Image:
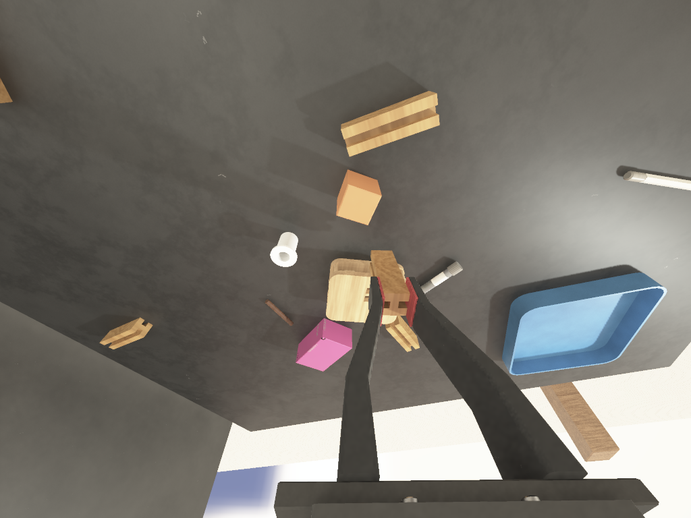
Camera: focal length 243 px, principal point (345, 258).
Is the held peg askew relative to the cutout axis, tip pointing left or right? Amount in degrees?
3° left
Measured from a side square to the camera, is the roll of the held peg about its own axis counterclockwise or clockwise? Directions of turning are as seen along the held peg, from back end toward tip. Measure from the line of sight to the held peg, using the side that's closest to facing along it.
clockwise
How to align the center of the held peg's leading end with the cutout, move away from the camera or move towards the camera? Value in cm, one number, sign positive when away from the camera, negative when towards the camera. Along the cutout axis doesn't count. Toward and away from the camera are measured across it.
5.18
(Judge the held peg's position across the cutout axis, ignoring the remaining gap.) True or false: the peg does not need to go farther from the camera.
False
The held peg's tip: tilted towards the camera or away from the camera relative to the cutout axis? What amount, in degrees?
10° away
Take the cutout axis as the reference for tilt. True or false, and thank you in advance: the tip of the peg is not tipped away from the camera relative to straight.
False
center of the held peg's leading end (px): (380, 259)
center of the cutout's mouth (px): (375, 295)
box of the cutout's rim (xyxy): [364, 288, 386, 303]
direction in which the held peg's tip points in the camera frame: [-0.02, -0.47, 0.88]
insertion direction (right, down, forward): [0.00, -0.62, 0.78]
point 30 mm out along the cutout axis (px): (378, 319)
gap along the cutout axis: 0.54 cm
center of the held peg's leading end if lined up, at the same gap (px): (375, 299)
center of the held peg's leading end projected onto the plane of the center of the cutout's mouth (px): (379, 255)
